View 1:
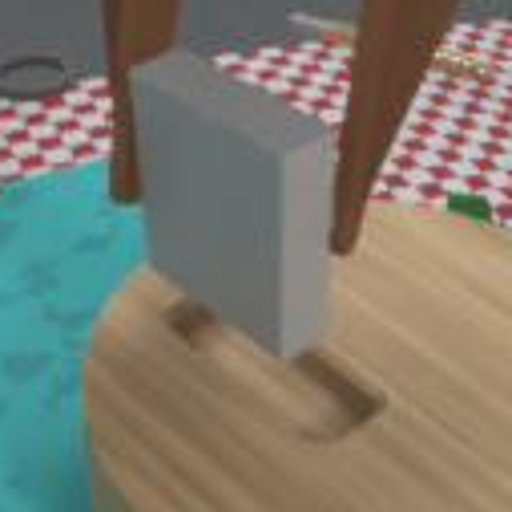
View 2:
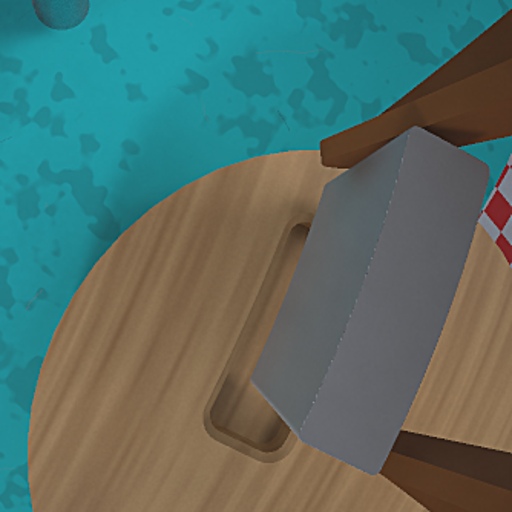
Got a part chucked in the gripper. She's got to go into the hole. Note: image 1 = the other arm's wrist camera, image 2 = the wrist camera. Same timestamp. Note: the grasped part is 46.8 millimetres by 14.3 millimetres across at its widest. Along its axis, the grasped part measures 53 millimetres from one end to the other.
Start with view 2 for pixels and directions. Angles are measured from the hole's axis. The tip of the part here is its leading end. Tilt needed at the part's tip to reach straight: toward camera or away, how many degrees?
Toward, 4°
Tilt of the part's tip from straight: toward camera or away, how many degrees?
Away, 4°
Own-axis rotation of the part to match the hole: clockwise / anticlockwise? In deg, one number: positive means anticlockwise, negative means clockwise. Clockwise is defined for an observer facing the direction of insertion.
-1
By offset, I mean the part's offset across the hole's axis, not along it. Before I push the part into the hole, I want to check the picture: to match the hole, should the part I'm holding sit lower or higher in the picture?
lower
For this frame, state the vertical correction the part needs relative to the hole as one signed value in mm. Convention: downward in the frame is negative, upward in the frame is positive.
-11.6 mm
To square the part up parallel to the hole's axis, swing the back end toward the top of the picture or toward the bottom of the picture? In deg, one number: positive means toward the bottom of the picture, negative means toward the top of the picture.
1
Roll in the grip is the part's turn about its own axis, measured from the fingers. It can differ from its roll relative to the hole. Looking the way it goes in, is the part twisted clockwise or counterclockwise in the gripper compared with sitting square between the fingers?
It's twisted clockwise in the gripper.
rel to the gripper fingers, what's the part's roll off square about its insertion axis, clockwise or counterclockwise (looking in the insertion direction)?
clockwise
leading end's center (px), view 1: [234, 297]
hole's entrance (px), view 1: [272, 356]
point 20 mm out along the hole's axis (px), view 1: [277, 288]
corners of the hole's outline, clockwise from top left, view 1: [163, 316], [231, 282], [387, 401], [318, 443]
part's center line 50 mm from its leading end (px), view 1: [228, 110]
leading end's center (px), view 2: [318, 294]
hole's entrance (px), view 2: [292, 340]
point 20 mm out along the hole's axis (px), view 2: [316, 353]
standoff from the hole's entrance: 11.1 mm
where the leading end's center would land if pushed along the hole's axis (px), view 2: [305, 291]
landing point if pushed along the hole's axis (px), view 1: [232, 334]
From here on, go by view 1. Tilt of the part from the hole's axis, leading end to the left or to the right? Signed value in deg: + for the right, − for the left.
4
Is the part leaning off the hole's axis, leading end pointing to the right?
yes
